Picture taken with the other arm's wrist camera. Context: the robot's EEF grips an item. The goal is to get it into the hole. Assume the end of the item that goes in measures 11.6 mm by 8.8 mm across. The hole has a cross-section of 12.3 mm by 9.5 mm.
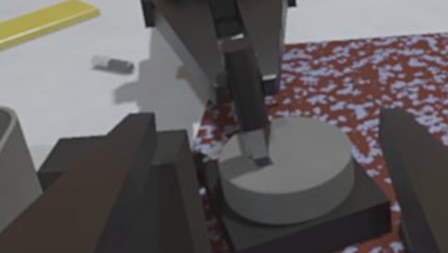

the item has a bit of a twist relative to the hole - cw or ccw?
cw

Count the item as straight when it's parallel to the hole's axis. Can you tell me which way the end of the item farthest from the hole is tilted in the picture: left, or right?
Left

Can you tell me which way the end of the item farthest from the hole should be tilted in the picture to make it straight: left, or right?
Right

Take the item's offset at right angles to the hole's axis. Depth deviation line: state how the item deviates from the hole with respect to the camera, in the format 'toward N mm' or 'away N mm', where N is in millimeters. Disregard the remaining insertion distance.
away 1.9 mm

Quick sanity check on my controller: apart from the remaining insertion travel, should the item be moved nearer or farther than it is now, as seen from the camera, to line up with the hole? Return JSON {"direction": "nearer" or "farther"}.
{"direction": "nearer"}

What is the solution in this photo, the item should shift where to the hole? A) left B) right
B

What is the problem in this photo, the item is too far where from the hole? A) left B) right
A
